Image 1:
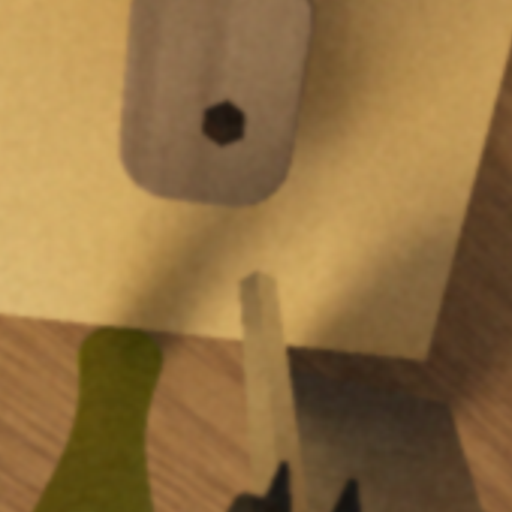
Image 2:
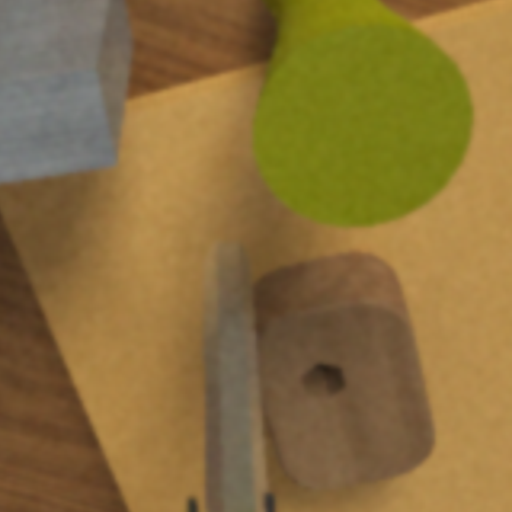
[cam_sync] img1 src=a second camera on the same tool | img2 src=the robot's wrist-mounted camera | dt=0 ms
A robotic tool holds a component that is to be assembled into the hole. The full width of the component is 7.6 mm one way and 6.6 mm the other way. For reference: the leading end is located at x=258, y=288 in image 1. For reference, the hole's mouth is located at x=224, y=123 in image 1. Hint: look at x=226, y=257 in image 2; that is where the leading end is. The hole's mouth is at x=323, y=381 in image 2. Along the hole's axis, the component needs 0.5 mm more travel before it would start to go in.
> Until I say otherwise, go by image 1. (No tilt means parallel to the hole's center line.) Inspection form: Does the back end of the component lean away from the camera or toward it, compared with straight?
The back end leans 2° toward the camera.

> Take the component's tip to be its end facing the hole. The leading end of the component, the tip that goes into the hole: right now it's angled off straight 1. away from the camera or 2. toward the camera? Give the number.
1

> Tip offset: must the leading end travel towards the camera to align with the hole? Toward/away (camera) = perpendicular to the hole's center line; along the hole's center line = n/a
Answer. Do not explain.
Yes

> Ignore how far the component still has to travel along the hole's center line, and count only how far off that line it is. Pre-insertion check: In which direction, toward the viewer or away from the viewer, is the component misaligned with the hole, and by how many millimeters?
Away from the viewer, 31 mm

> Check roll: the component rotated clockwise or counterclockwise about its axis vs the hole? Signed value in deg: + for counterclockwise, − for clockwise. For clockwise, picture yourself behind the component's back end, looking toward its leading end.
12

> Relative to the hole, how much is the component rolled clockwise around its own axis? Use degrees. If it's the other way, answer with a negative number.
-12
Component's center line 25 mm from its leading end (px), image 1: x=265, y=361
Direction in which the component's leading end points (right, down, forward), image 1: [-0.01, -0.47, 0.88]
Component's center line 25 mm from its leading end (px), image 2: x=230, y=351
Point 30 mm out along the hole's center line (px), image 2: x=343, y=500
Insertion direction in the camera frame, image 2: [0.03, -0.56, 0.83]
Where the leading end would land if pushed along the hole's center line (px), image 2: x=226, y=255
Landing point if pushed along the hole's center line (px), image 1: x=257, y=286

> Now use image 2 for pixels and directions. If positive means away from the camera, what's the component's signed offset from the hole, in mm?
-28 mm

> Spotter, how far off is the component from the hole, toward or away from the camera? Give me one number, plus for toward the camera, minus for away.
+28 mm
